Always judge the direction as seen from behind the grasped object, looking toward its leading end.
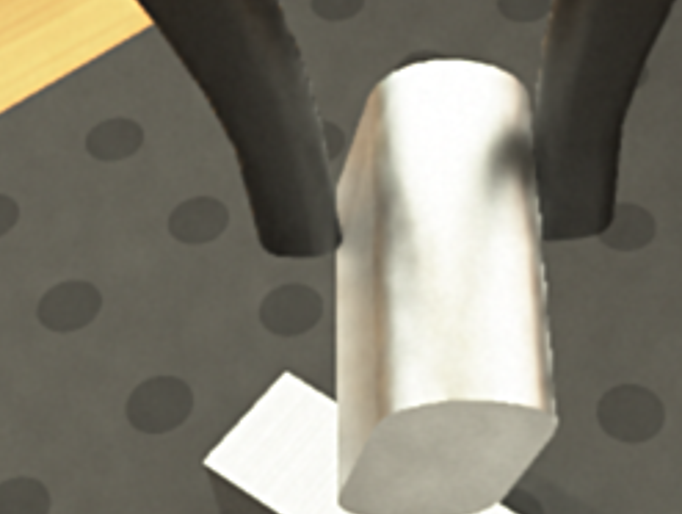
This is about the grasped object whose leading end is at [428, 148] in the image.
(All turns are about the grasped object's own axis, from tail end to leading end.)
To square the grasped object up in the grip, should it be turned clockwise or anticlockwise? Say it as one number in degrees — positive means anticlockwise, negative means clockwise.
15
